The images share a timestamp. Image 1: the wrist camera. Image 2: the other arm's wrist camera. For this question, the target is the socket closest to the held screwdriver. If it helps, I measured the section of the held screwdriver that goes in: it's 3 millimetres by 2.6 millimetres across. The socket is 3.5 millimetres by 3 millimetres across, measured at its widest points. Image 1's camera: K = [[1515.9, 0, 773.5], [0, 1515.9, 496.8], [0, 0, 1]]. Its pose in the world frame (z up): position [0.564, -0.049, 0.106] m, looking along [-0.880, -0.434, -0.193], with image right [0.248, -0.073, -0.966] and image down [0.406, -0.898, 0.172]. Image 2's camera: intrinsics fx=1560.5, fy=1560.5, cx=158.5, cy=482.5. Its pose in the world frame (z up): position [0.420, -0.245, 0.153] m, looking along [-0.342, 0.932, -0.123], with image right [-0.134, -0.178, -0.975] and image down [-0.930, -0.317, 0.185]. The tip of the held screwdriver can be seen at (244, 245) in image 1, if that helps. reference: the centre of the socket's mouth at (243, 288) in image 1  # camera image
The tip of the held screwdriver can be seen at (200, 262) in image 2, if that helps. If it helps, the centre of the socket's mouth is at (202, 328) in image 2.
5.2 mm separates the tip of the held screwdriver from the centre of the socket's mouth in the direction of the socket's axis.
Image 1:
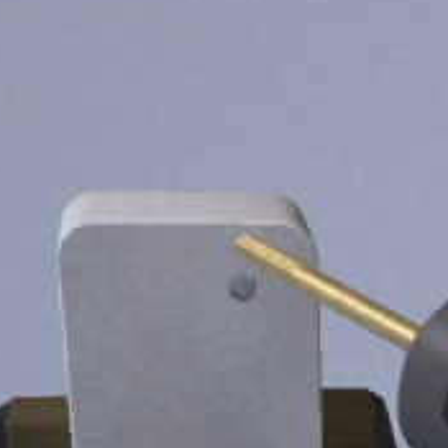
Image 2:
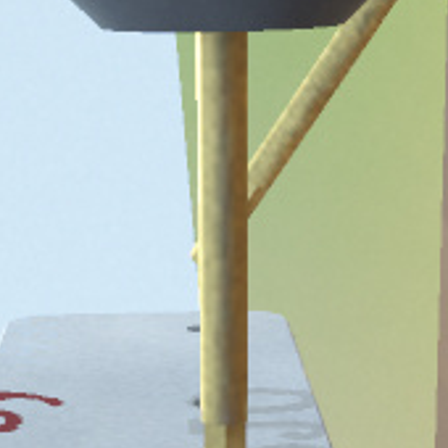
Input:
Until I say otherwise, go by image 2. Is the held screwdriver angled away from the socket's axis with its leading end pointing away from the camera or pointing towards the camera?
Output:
away
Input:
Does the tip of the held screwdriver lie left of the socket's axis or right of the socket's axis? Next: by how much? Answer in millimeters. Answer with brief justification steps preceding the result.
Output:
Leading end at (200, 262), socket at (202, 328)
Gap along the axis ≈ 5.2 mm
Pushed straight in, it lands at (201, 313)
Its miss has a component of 0.9 px left
Scale that way ≈ 10.07 px/mm
Offset = 0.9 / 10.07 = 0.1 mm
Final answer: left, 0.1 mm
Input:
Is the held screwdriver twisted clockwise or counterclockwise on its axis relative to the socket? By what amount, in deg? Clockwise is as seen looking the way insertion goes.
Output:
counterclockwise, 5°
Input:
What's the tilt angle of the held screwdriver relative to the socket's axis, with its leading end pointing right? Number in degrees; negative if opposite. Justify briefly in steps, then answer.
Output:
Leading end at (200, 262)
20 mm back along its center line: (314, 94)
If it were straight, that would be at (198, 56)
The difference has a component of 114.8 px right
At about 10.49 px/mm, that's 114.8 / 10.49 = 10.9 mm
Its back end leans asin(10.9 / 20) = 33° that way, so its leading end points left
Final answer: -33
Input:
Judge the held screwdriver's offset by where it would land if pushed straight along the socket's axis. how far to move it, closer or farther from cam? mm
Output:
closer, 6.4 mm
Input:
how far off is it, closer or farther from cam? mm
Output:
farther, 6.4 mm
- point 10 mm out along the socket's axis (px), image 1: (248, 312)
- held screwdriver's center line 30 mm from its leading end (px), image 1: (426, 345)
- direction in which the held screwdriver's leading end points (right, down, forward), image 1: [-0.79, -0.42, 0.45]
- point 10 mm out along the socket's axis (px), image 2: (201, 226)
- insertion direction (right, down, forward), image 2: [0.02, 0.95, 0.33]
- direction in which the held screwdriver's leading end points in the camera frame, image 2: [-0.53, 0.74, 0.41]
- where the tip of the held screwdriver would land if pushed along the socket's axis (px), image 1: (241, 234)
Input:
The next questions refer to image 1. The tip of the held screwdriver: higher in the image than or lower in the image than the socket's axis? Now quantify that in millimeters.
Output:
higher, 6.4 mm
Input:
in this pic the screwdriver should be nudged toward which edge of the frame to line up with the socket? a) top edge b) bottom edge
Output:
b
